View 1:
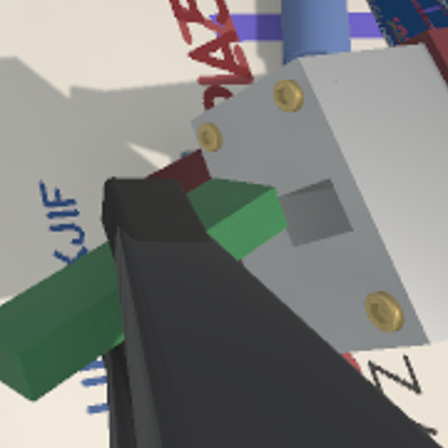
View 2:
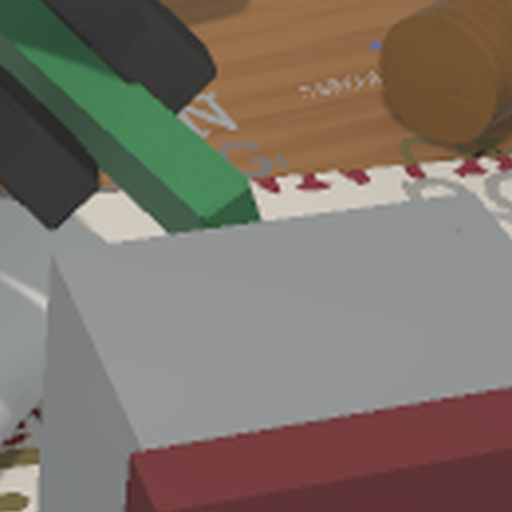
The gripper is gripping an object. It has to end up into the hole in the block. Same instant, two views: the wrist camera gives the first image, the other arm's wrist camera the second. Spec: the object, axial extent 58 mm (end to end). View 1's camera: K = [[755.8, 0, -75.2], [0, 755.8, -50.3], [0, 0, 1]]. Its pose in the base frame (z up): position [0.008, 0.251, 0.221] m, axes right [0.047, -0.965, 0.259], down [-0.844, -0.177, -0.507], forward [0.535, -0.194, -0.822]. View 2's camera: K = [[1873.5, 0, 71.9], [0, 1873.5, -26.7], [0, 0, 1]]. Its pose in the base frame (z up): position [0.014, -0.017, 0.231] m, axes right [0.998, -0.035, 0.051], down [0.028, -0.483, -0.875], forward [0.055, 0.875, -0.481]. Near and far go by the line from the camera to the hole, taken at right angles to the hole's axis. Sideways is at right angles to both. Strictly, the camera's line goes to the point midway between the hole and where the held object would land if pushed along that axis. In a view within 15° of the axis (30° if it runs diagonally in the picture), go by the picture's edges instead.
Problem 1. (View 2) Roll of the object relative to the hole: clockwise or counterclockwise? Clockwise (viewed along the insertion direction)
clockwise

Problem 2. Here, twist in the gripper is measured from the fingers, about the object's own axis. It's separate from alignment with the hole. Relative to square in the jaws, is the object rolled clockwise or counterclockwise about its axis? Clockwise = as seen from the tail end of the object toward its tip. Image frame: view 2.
counterclockwise

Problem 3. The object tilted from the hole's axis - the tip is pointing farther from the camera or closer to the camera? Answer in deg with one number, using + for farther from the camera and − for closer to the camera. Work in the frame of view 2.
+9

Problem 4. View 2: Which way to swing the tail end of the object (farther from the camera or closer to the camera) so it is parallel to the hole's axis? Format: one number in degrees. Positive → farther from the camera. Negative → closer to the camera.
+9

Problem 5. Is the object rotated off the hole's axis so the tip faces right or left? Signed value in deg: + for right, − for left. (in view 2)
+13
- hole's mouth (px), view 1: (311, 213)
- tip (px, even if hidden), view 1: (251, 199)
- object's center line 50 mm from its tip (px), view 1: (37, 336)
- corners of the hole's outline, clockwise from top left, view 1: (273, 198), (329, 177), (353, 230), (293, 247)
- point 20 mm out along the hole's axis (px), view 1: (223, 230)
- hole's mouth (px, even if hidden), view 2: (245, 318)
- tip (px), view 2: (240, 237)
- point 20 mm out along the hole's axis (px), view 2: (184, 213)
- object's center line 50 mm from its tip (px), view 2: (18, 35)
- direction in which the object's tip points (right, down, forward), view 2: [0.54, 0.45, -0.71]
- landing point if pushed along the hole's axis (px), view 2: (281, 305)
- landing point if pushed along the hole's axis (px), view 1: (305, 189)
